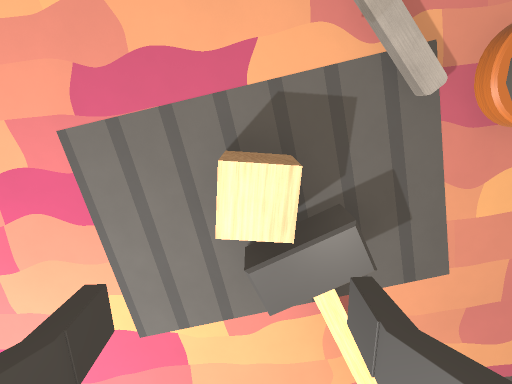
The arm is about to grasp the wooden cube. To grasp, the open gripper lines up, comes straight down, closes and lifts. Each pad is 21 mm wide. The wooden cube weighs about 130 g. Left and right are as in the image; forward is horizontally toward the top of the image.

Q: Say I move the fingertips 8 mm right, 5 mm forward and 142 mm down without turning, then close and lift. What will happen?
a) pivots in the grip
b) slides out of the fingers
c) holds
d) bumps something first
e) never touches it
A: c

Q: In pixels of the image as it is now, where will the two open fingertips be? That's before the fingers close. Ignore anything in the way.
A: (198, 195) and (303, 193)

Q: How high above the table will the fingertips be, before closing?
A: 21 mm
